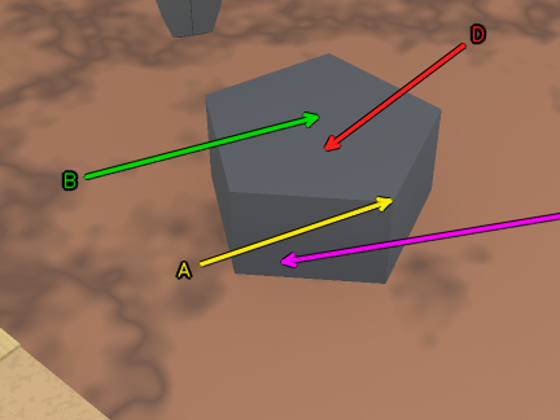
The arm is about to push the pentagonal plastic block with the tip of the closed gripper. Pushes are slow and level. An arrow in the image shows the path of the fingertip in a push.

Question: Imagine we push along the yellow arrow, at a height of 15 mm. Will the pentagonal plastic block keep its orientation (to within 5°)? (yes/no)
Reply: no
